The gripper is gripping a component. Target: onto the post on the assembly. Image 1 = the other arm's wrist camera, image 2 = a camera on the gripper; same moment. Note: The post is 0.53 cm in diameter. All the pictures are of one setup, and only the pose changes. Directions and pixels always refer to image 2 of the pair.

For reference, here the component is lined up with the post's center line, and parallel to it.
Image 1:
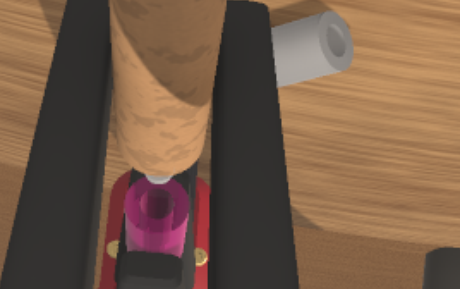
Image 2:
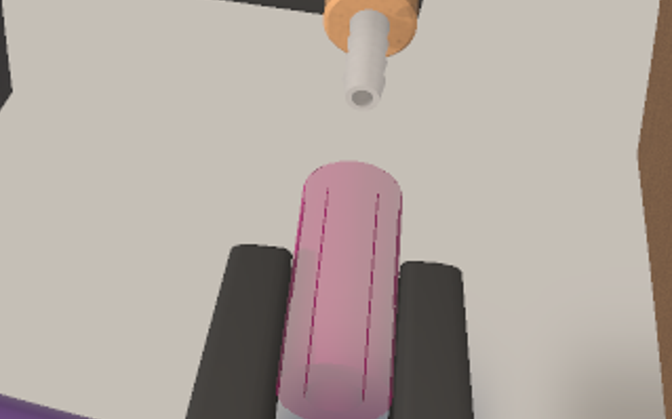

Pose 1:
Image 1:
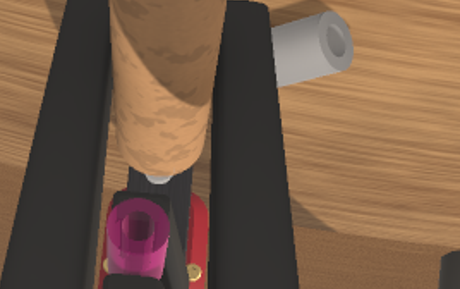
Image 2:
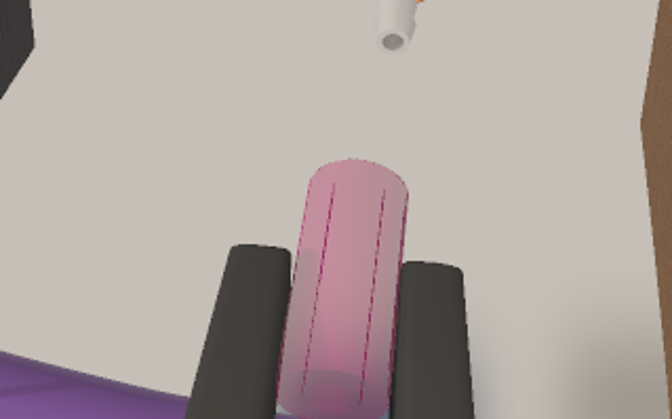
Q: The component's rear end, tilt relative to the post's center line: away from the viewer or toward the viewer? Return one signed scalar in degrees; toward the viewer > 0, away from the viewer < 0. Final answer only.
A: -1
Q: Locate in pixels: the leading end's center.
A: (358, 190)
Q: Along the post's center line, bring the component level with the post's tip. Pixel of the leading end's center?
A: (371, 57)

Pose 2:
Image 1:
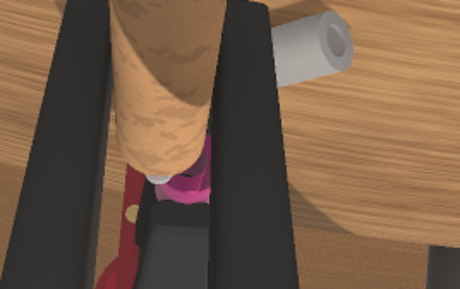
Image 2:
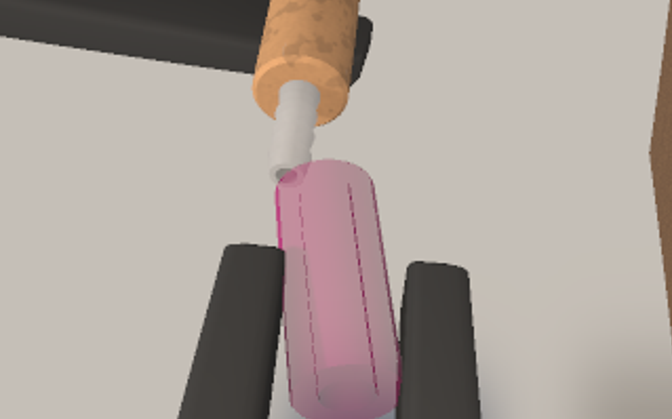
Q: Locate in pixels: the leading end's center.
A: (324, 191)
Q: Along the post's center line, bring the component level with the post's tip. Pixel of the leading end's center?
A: (329, 151)
